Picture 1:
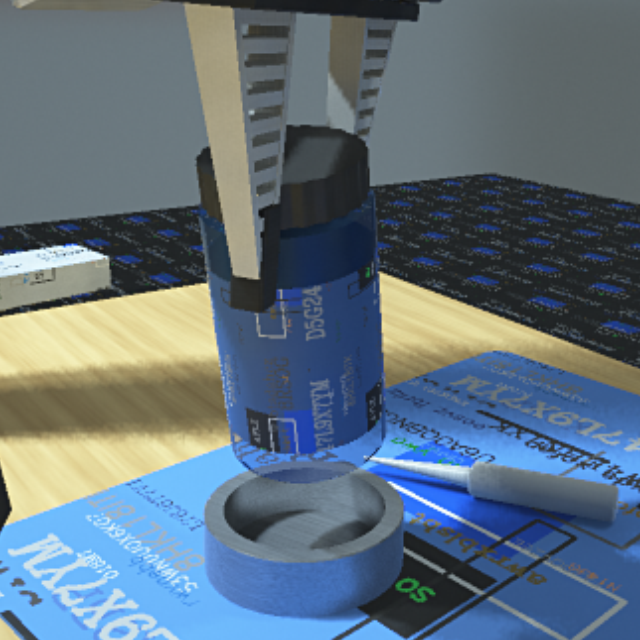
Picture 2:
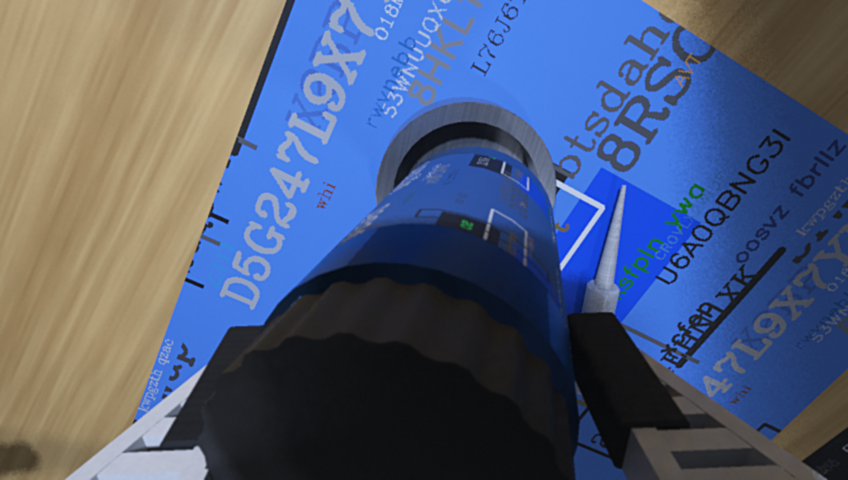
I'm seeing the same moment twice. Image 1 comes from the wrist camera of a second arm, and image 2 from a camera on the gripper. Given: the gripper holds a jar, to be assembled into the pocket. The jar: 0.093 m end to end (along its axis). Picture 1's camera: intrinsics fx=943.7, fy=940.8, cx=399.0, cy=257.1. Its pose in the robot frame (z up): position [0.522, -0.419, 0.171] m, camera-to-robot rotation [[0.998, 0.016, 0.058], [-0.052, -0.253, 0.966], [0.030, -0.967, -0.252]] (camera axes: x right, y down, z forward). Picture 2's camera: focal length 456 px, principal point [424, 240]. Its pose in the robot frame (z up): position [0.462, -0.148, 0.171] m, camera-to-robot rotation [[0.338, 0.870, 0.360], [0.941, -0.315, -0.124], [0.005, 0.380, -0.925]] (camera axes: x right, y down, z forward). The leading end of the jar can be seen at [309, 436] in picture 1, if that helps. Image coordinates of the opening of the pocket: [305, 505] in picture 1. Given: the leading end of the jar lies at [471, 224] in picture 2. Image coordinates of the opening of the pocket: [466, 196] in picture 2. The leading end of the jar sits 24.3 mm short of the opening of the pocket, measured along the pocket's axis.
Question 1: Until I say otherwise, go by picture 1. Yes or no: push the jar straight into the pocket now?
No. Swing the jar's rear end 4.8° right and 11.9° away from the camera, pivoting on its leading end. Shift the jar 1 mm left. Then push it straight in.

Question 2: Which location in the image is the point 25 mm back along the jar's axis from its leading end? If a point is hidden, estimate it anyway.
[303, 368]

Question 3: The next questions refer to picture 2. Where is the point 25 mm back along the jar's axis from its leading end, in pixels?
[459, 258]

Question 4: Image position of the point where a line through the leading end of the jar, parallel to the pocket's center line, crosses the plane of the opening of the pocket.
[464, 200]

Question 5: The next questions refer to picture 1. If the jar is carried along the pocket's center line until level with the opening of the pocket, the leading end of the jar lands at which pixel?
[309, 507]

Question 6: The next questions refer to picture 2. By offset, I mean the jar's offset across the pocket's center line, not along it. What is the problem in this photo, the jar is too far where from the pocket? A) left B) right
A

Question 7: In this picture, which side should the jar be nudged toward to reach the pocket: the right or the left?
It should be nudged toward the right.

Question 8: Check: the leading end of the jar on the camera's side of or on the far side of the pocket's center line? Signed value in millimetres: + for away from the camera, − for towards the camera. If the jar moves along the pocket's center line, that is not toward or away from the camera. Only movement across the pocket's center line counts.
1

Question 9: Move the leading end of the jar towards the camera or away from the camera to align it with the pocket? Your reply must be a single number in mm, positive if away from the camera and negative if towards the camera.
-1
